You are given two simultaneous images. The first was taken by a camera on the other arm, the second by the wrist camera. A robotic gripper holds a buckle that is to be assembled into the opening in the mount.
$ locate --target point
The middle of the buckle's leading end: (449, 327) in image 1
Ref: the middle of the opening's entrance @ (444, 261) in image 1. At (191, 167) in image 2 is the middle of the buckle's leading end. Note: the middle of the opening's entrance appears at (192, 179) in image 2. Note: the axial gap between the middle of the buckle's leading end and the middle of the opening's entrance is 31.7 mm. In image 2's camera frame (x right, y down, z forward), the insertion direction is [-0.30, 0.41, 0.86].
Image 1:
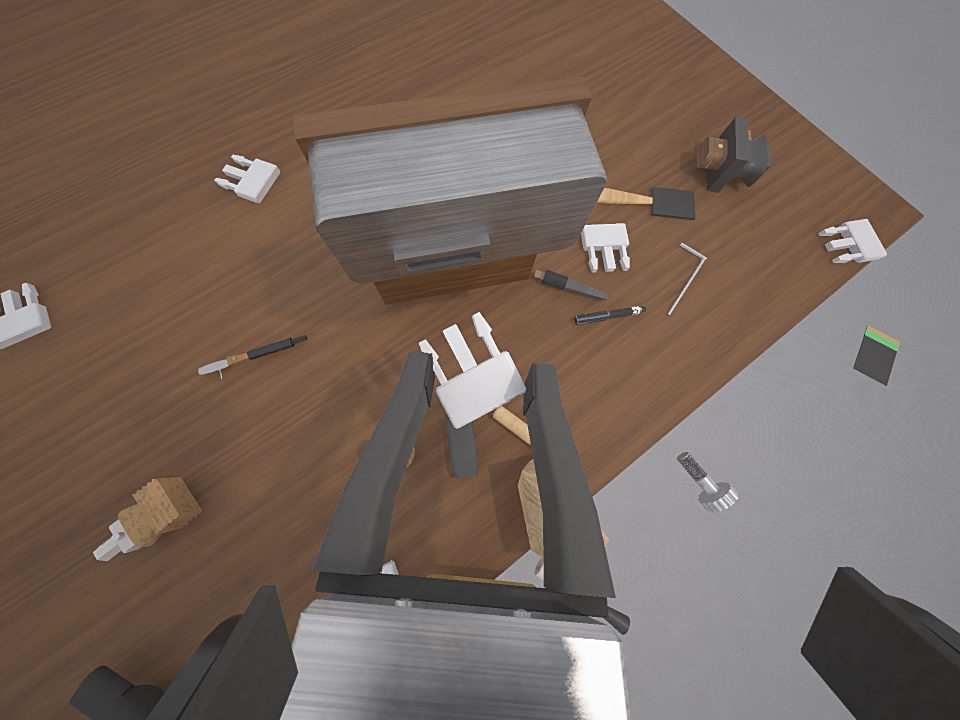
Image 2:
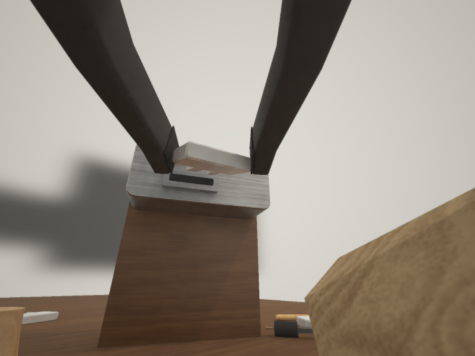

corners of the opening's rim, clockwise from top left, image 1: (405, 264), (481, 251), (480, 259), (408, 271)
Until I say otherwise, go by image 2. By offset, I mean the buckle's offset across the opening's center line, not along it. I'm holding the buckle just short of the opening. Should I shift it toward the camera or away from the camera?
I should shift it away from the camera.
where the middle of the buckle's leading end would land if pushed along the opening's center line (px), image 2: (186, 184)
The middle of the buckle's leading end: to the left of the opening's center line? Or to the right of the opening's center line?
left
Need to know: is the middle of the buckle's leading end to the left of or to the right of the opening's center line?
left
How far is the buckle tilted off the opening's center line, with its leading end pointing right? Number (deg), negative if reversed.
-19
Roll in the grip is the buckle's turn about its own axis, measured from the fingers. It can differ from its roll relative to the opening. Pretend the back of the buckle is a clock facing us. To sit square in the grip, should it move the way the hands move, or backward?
It should move backward, 7°.
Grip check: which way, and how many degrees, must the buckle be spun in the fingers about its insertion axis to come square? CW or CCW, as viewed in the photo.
CCW 7°
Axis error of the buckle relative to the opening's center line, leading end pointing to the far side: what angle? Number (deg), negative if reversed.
15
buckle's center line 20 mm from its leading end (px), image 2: (203, 163)
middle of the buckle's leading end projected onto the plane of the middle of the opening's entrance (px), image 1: (437, 268)
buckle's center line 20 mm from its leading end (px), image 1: (468, 365)
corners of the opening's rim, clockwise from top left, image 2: (169, 173), (213, 178), (213, 186), (168, 180)
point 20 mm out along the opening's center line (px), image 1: (452, 298)
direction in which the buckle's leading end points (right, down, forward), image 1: [-0.46, -0.89, -0.08]
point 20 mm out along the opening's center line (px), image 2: (195, 168)
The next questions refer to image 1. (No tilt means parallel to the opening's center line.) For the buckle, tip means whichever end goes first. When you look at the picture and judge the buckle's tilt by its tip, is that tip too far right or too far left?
The tip is too far left.
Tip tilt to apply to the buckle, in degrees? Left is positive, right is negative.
-16°
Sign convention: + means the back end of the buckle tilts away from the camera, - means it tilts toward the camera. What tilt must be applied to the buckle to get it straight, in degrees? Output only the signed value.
-18
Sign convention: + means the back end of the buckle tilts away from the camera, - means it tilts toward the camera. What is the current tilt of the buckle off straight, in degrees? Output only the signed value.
+18
